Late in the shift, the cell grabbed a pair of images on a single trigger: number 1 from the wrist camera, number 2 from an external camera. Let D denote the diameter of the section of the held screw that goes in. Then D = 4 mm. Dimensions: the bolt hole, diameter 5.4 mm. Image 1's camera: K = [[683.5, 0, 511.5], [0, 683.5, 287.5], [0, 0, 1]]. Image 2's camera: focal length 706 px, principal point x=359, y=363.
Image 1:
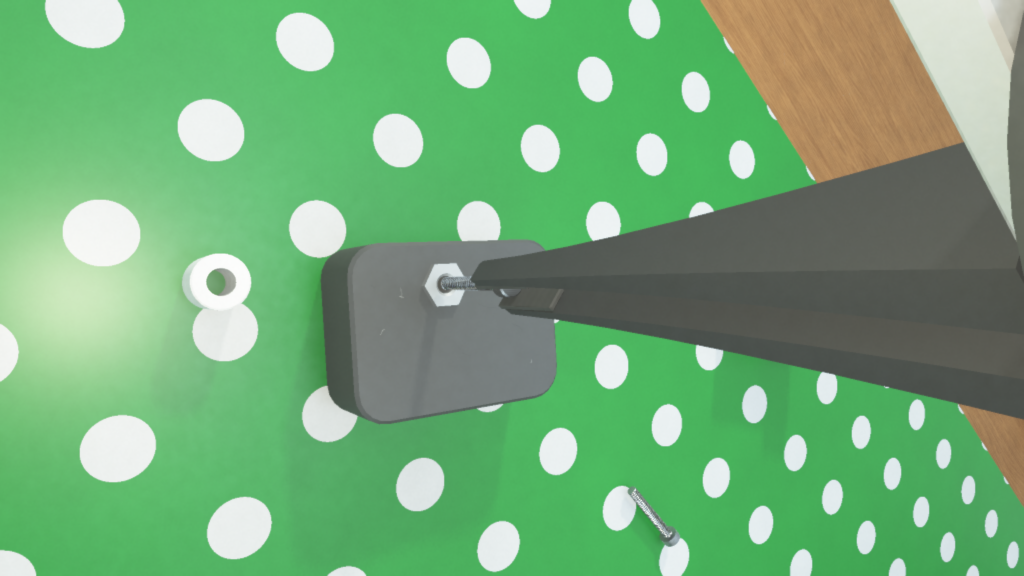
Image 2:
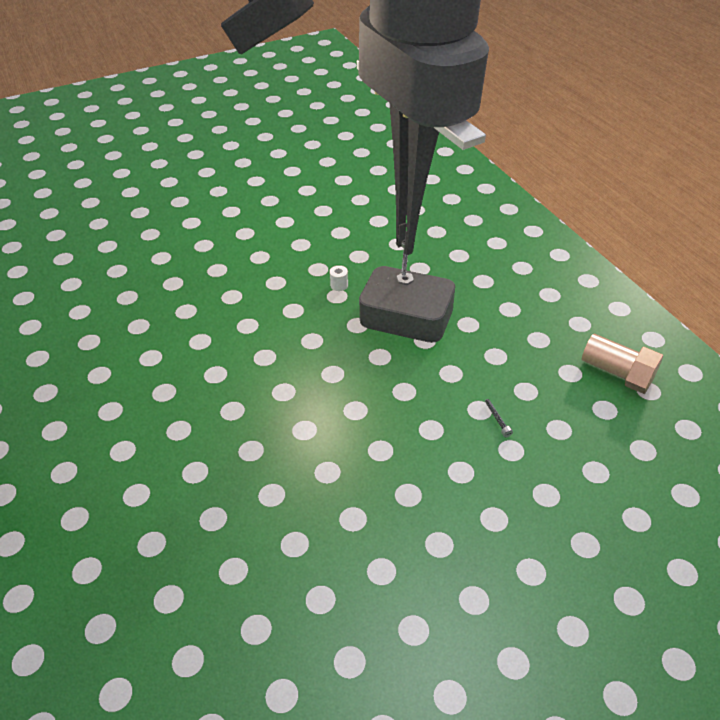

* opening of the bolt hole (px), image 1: x=446, y=284
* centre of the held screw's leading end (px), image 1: x=446, y=283
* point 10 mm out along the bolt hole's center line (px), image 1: x=462, y=284
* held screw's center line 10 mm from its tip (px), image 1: x=464, y=283
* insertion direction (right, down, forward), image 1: [-0.54, 0.01, 0.84]
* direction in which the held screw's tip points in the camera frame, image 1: [-0.58, 0.00, 0.82]
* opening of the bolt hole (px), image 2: x=405, y=277
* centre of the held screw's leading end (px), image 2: x=403, y=274
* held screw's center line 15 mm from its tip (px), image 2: x=404, y=260
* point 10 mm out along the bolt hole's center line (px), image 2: x=405, y=268
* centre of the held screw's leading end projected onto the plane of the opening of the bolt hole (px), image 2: x=403, y=277
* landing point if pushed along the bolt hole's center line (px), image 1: x=442, y=283
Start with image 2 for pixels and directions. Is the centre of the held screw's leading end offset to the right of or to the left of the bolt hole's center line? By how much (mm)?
left, 1.3 mm
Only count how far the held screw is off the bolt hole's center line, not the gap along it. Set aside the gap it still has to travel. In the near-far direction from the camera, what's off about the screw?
It's too far from the camera.
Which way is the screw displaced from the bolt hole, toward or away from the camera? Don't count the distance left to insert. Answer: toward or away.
away
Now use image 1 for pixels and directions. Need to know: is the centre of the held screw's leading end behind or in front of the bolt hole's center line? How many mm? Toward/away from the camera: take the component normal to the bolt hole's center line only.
in front, 1.5 mm
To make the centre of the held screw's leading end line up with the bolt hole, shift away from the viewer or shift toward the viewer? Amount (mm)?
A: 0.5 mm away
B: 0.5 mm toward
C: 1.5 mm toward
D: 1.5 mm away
D
